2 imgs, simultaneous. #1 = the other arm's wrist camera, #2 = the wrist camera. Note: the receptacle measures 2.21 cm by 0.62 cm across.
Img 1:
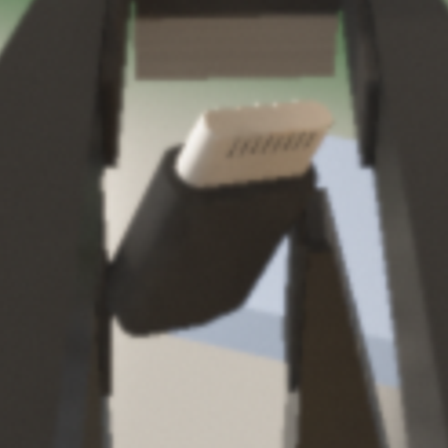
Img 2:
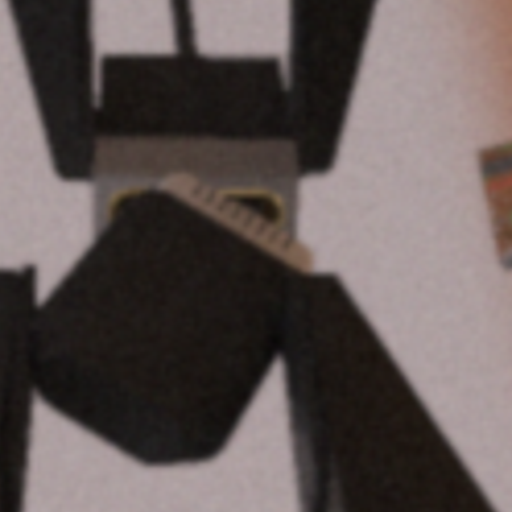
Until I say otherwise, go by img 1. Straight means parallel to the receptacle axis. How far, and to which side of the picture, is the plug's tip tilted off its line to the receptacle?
20° to the right

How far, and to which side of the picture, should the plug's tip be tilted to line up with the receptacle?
20° to the left

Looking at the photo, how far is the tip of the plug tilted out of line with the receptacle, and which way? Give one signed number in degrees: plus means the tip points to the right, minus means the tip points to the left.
20°

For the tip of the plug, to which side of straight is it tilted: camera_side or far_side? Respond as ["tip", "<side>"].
["tip", "far_side"]

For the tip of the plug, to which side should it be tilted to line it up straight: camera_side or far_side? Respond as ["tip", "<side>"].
["tip", "camera_side"]

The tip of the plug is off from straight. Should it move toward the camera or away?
toward

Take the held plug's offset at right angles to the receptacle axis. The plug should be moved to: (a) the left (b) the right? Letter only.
a

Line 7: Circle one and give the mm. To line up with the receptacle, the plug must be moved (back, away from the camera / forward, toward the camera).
Back, away from the camera, 3.2 mm

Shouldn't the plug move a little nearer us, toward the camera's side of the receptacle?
No

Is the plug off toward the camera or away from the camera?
toward the camera
